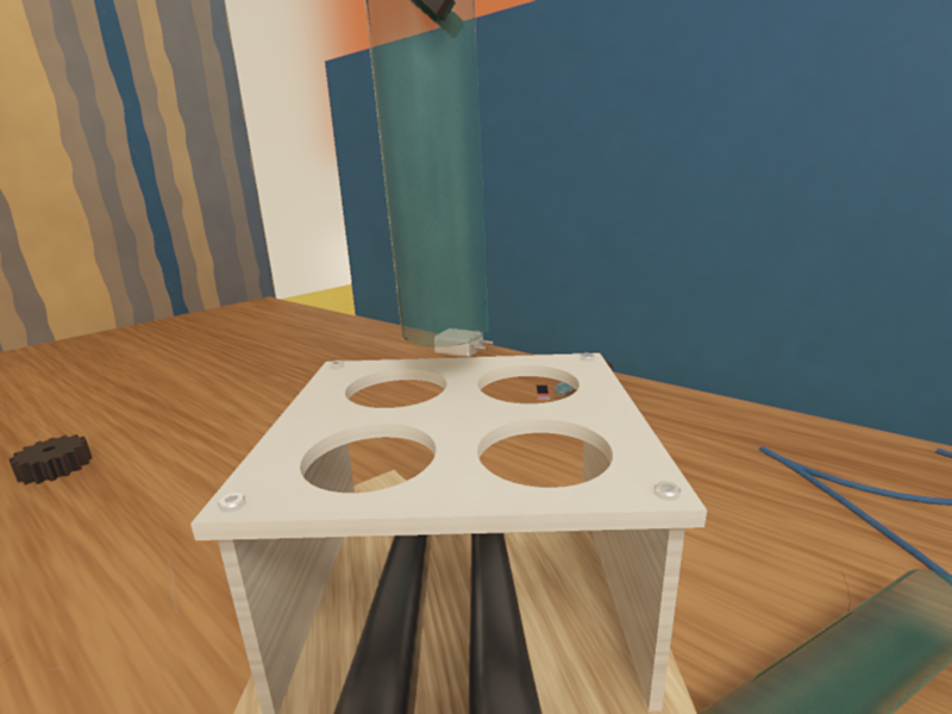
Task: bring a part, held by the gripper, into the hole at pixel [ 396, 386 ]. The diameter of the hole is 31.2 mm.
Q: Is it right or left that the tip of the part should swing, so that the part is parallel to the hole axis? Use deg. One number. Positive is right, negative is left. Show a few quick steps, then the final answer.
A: Tip at [445, 333]
50 mm back along its center line: [432, 165]
If it were straight, that would be at [435, 165]
The difference has a component of 3.4 px left
At about 3.54 px/mm, that's 3.4 / 3.54 = 1.0 mm
Its rear end leans asin(1.0 / 50) = 1° that way, so its tip points right
=> -1
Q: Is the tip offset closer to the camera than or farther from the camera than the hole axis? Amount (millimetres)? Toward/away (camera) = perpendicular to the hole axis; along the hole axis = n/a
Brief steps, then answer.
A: Tip at [445, 333], hole at [396, 386]
Gap along the axis ≈ 13.7 mm
Pushed straight in, it lands at [447, 373]
Its miss has a component of 8.9 px farther from the camera
Scale that way ≈ 1.16 px/mm
Offset = 8.9 / 1.16 = 7.7 mm
=> 7.7 mm farther
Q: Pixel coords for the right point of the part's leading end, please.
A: [484, 330]
